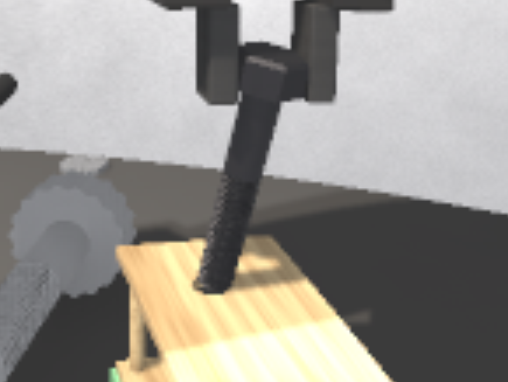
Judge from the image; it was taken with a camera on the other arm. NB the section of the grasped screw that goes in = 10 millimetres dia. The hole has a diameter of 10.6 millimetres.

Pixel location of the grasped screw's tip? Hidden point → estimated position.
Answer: (214, 281)
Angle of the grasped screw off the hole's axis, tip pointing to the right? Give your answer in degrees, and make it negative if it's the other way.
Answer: -9
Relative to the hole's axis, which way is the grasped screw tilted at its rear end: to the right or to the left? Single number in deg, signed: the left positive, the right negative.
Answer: -9
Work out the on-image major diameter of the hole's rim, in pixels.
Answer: 40 px
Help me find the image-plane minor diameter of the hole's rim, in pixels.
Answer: 18 px
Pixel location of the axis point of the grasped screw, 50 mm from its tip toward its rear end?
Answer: (258, 109)
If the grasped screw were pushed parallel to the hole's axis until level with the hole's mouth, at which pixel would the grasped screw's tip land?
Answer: (214, 285)
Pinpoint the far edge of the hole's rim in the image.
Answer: (212, 276)
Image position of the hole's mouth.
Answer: (211, 285)
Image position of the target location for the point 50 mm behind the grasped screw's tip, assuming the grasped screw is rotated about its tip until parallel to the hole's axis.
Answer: (226, 96)
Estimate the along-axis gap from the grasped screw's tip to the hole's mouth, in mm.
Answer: 1.0 mm
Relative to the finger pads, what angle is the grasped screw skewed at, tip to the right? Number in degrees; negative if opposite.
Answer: -9
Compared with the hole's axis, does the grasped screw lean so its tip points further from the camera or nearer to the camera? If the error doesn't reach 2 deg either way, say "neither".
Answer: Further
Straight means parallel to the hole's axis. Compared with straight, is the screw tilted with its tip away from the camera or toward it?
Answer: It's tilted with its tip away from the camera.
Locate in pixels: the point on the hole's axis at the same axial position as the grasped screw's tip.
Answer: (211, 281)
